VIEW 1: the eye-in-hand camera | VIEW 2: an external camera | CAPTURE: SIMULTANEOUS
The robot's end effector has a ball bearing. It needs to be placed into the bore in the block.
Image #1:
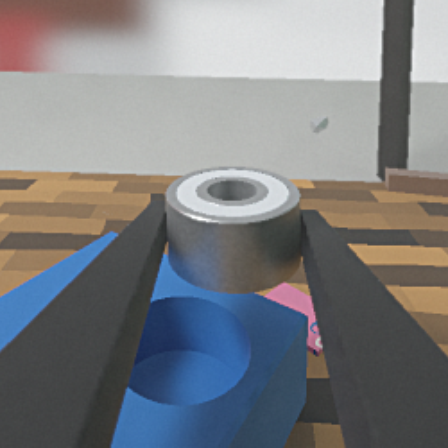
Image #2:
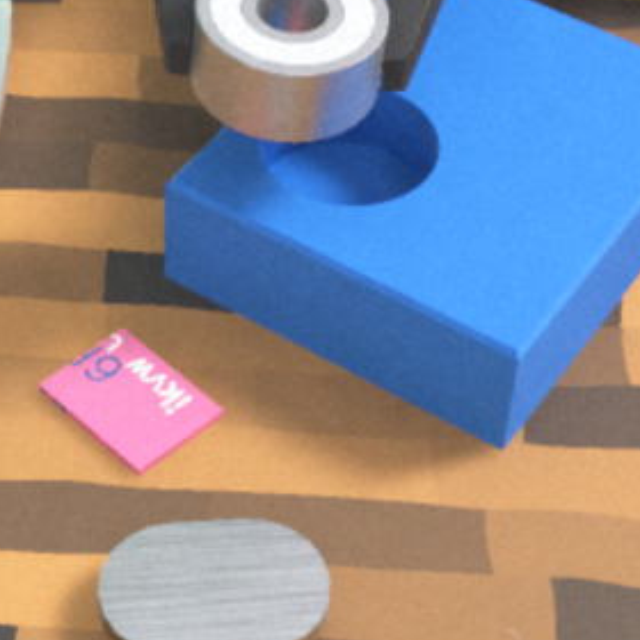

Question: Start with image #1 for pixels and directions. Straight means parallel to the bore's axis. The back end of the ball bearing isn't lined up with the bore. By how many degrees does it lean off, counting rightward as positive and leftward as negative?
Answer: -2.6°
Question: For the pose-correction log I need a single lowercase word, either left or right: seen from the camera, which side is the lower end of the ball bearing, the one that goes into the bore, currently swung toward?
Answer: right
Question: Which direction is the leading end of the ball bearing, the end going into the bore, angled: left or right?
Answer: right
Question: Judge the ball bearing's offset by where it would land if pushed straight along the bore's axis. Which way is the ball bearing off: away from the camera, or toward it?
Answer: away
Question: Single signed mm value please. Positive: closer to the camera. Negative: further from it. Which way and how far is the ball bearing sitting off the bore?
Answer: -6.5
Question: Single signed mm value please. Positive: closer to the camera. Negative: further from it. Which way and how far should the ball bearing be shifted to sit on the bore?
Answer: 6.5
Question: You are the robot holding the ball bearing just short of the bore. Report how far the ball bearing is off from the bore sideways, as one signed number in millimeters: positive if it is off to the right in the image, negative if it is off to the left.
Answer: +14.9 mm
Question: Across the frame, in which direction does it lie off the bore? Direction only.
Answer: right
